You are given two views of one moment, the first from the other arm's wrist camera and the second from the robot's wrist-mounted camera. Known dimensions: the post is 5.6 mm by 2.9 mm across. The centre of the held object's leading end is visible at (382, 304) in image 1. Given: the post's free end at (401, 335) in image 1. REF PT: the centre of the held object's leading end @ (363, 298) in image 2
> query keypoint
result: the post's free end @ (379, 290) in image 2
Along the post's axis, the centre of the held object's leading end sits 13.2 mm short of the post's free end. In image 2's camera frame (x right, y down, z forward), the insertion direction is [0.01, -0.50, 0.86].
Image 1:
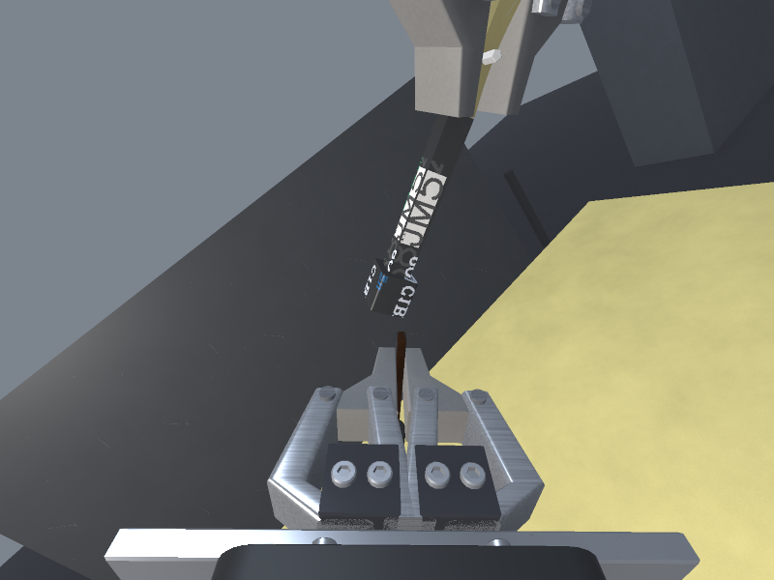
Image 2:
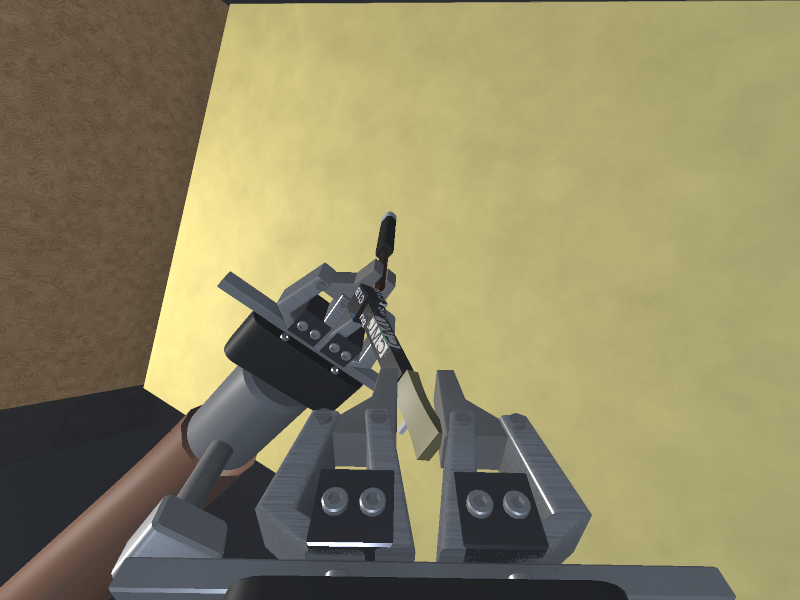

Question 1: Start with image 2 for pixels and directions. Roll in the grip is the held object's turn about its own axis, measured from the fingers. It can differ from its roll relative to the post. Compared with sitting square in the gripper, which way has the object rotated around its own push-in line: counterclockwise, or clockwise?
It has rotated clockwise, by 30.7 degrees.

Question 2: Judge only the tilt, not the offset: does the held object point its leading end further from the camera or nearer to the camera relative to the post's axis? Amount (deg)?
Nearer, 0.6°
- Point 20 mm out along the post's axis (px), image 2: (376, 311)
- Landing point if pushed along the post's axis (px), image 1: (381, 338)
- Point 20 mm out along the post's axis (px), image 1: (405, 282)
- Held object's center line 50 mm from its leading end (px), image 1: (449, 133)

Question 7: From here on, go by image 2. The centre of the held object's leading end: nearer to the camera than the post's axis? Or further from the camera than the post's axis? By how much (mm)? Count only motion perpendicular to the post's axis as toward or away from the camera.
Nearer, 1.8 mm

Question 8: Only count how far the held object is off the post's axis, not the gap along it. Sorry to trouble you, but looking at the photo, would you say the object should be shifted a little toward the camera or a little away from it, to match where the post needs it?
away
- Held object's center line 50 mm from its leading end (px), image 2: (399, 374)

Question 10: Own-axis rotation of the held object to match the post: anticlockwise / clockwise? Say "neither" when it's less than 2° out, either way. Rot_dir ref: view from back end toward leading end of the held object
Clockwise

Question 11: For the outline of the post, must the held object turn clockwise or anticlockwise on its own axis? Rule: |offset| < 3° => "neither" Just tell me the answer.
Clockwise
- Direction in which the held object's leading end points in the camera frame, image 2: [-0.33, -0.54, 0.78]
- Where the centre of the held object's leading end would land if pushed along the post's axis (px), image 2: (366, 284)

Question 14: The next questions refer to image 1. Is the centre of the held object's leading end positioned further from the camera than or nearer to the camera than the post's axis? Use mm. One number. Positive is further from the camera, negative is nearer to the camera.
-2.3

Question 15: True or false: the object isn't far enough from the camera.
True
